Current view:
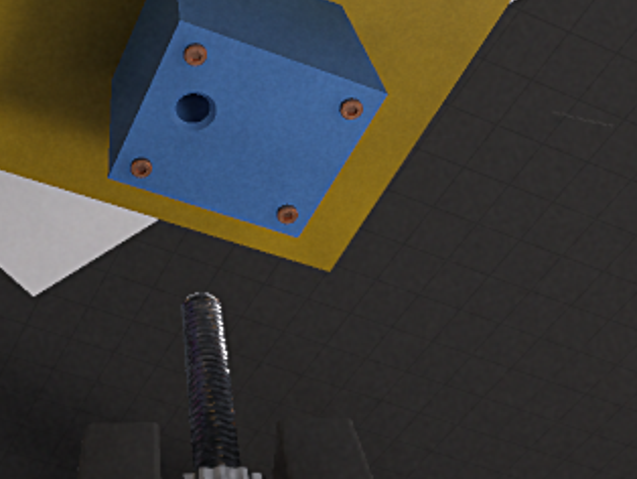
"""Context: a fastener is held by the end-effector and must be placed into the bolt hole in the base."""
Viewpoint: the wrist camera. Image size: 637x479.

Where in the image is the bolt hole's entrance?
[193, 111]

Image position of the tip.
[201, 306]

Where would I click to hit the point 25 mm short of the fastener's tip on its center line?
[215, 449]

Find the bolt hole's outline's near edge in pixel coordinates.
[191, 96]

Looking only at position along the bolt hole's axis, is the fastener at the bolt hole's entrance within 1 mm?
no

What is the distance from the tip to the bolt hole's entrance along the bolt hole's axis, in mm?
53.2 mm

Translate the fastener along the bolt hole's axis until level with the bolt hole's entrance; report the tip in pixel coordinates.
[182, 119]

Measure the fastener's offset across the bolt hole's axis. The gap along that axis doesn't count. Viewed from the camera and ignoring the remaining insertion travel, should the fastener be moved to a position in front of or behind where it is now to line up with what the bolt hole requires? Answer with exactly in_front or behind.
in_front

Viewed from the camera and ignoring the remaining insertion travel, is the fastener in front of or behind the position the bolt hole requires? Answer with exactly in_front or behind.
behind

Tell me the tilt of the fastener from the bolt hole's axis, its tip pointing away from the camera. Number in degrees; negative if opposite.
0

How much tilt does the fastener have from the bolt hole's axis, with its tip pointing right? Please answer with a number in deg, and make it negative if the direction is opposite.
0
